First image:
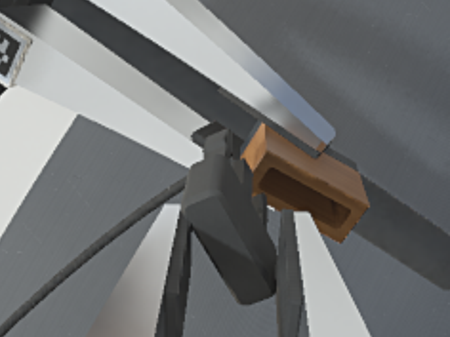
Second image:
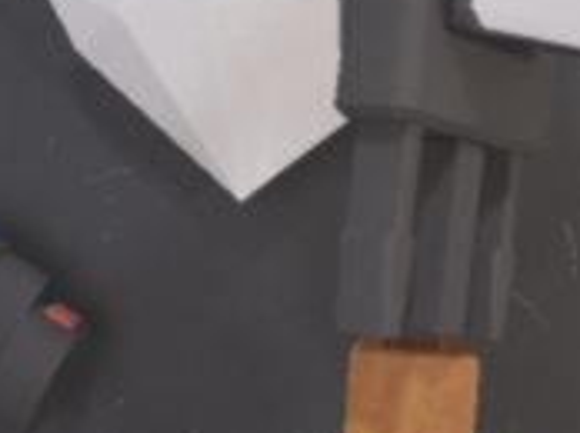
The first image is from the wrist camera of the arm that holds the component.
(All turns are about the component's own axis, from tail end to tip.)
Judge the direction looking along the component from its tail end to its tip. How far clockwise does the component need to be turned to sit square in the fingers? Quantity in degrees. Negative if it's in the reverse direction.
+29
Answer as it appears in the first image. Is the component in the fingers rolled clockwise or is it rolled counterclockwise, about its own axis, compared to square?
counterclockwise
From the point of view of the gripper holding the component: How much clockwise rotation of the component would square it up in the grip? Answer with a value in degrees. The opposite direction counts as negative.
+29
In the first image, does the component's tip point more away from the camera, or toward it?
away
